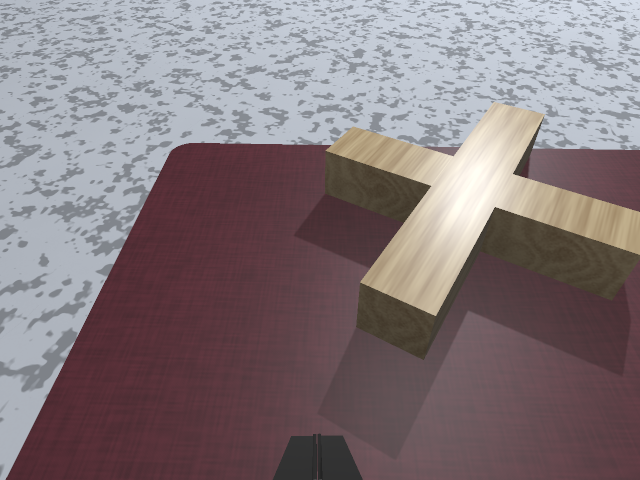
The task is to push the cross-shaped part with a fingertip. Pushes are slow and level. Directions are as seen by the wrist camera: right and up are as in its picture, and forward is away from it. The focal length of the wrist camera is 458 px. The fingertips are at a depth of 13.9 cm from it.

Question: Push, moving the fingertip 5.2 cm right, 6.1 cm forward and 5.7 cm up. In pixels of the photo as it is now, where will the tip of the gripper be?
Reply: (436, 254)

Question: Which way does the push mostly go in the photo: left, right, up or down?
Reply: up

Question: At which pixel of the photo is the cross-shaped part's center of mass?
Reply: (466, 202)

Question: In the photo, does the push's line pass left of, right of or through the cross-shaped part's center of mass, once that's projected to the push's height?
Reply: Through it

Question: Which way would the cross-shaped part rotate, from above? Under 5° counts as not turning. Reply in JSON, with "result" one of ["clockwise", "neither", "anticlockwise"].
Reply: {"result": "neither"}

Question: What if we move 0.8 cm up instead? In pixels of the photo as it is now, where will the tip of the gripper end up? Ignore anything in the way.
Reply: (317, 420)

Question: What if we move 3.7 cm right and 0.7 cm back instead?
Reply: (443, 458)

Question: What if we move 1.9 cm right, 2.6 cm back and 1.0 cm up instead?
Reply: (391, 456)
